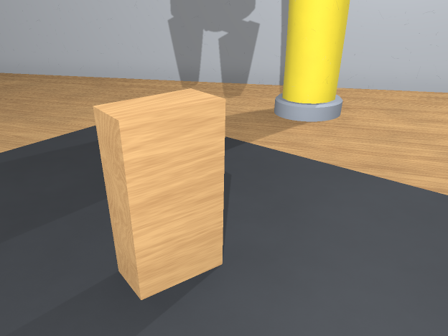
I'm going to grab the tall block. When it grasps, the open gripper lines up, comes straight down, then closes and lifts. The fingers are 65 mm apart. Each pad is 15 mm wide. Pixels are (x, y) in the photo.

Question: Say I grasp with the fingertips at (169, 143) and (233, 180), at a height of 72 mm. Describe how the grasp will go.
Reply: It's held firmly, and lifts cleanly.
